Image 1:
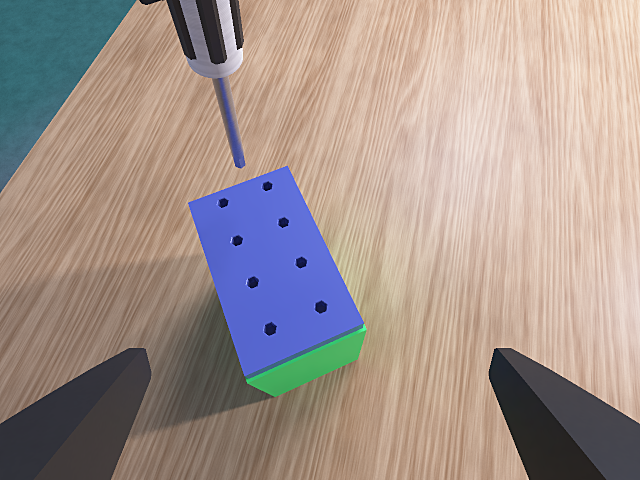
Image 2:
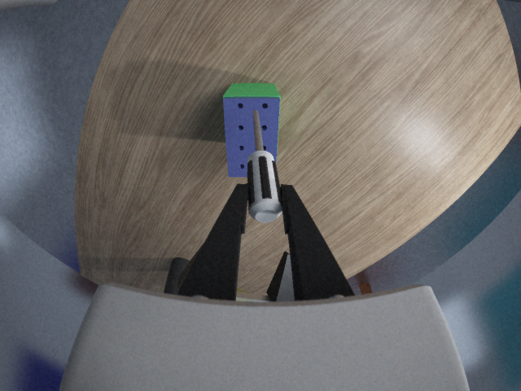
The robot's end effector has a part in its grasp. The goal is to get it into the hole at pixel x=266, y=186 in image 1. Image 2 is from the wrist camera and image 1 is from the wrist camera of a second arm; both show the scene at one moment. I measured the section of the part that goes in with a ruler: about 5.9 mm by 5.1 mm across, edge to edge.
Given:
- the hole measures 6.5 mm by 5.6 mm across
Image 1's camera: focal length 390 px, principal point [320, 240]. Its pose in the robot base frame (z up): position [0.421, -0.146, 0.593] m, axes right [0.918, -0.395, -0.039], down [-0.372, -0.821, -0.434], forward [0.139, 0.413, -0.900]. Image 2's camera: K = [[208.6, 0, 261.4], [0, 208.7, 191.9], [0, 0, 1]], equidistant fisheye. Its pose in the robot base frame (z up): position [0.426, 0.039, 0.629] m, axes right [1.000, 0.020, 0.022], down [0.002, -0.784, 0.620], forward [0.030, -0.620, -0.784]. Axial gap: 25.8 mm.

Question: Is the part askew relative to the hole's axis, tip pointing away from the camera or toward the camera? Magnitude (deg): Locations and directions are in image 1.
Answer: Away, 10°
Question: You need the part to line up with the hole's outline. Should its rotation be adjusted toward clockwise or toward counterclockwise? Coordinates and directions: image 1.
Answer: It should be adjusted toward clockwise.
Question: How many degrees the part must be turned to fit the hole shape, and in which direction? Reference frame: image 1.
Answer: 20° clockwise
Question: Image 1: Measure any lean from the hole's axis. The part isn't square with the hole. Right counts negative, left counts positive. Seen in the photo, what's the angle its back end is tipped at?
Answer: -4°
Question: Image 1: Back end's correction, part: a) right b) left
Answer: b
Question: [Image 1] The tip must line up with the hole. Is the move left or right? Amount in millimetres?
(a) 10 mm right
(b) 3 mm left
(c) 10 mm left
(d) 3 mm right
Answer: a
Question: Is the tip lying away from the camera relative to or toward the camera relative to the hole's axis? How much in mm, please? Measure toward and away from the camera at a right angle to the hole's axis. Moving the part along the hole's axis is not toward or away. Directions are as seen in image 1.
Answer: 0 mm
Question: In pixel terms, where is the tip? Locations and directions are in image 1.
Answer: [240, 163]
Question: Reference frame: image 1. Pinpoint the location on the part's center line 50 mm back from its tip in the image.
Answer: [225, 100]
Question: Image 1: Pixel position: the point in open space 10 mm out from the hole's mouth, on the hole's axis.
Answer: [263, 175]
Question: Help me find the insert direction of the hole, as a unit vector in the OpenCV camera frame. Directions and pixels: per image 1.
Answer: [0.04, 0.43, 0.90]
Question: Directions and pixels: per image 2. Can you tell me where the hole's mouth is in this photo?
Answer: [264, 106]
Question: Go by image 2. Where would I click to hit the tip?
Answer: [255, 112]
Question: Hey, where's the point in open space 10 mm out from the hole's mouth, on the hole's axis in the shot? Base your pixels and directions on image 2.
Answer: [265, 108]
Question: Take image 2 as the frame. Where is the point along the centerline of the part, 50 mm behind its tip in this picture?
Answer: [258, 141]
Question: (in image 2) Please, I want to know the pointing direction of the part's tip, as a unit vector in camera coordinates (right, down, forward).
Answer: [-0.07, -0.75, 0.66]
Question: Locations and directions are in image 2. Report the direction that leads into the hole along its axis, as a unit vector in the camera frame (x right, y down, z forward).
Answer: [-0.02, -0.62, 0.78]
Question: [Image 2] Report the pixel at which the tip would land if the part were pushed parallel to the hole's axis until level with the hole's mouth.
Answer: [255, 105]
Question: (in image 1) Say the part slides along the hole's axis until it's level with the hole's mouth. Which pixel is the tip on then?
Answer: [250, 191]
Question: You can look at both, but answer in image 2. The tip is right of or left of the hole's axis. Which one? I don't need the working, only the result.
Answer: Left
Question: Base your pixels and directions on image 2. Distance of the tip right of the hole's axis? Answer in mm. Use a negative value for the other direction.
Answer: -10
